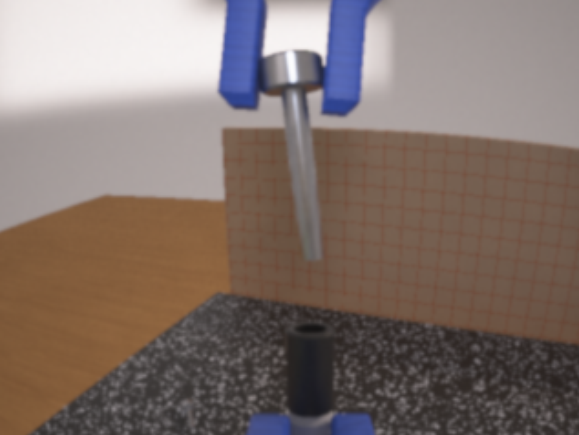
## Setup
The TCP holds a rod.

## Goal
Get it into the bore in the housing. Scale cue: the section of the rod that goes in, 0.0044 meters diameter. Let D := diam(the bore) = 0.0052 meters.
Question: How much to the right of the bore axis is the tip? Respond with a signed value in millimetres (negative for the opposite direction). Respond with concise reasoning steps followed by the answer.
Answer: Tip at [312, 258], bore at [310, 328]
Gap along the axis ≈ 9.4 mm
Pushed straight in, it lands at [312, 309]
Its miss has a component of 2.6 px right
Scale that way ≈ 5.93 px/mm
Offset = 2.6 / 5.93 = 0.4 mm
Final answer: +0.4
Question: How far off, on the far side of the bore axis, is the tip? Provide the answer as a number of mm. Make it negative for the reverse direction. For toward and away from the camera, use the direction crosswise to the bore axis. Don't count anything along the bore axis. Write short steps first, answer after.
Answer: Tip at [312, 258], bore at [310, 328]
Gap along the axis ≈ 9.4 mm
Pushed straight in, it lands at [312, 309]
Its miss has a component of 18.3 px to the far side
Scale that way ≈ 1.73 px/mm
Offset = 18.3 / 1.73 = 10.6 mm
Final answer: +10.6
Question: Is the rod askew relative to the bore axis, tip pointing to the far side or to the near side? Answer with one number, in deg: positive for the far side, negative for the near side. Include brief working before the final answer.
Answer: Tip at [312, 258]
30 mm back along its center line: [293, 87]
If it were straight, that would be at [312, 85]
The difference has a component of 0.1 px to the far side
At about 1.03 px/mm, that's 0.1 / 1.03 = 0.1 mm
Its back end leans asin(0.1 / 30) = 0° that way
Final answer: 0
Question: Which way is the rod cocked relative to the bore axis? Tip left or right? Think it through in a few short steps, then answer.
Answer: Tip at [312, 258]
30 mm back along its center line: [293, 87]
If it were straight, that would be at [312, 85]
The difference has a component of 19.4 px left
At about 5.86 px/mm, that's 19.4 / 5.86 = 3.3 mm
Its back end leans asin(3.3 / 30) = 6° that way, so its tip points right
Final answer: right
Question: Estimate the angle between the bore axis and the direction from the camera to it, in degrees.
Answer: 72°
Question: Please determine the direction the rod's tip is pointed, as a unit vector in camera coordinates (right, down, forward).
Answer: [0.11, 0.97, 0.21]
